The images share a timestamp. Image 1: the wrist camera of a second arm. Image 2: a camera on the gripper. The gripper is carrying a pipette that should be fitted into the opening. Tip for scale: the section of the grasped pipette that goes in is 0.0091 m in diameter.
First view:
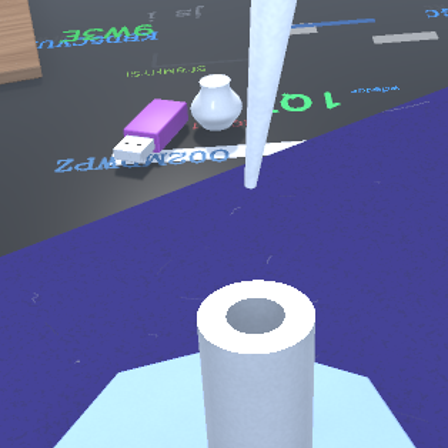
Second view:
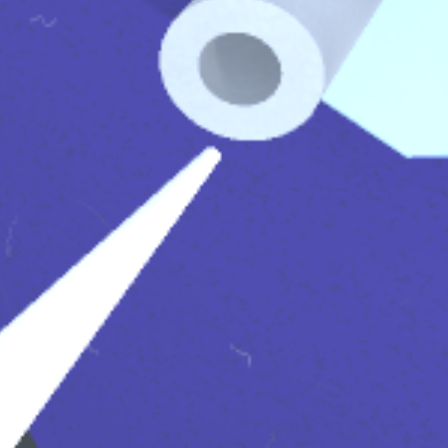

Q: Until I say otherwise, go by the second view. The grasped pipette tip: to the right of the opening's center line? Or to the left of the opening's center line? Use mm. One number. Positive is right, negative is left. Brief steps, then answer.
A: Tip at (212, 154), opening at (239, 69)
Gap along the axis ≈ 22.8 mm
Pushed straight in, it lands at (269, 74)
Its miss has a component of 31.0 px right
Scale that way ≈ 8.58 px/mm
Offset = 31.0 / 8.58 = 3.6 mm
Answer: +3.6
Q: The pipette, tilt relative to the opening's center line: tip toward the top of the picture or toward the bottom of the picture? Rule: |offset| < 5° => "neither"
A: up
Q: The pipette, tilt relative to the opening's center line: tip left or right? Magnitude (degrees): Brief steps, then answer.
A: Tip at (212, 154)
30 mm back along its center line: (75, 306)
If it were straight, that would be at (115, 289)
The difference has a component of 37.8 px left
At about 10.63 px/mm, that's 37.8 / 10.63 = 3.6 mm
Its rear end leans asin(3.6 / 30) = 7° that way, so its tip points right
Answer: right, 7°
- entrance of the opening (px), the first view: (255, 315)
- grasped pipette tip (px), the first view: (250, 185)
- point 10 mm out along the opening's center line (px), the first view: (253, 266)
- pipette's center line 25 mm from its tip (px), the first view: (269, 34)
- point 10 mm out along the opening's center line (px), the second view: (214, 101)
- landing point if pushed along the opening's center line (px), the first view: (254, 302)
